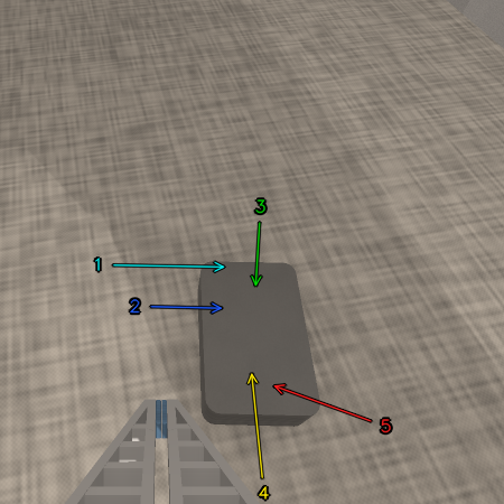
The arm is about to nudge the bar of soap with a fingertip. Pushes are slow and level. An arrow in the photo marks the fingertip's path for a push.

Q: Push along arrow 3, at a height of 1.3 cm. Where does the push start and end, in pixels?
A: From (259, 222) to (255, 285)

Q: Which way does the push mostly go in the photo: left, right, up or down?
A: down

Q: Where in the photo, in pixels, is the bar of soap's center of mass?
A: (250, 339)

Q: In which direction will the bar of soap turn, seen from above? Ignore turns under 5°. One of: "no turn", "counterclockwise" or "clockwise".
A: no turn
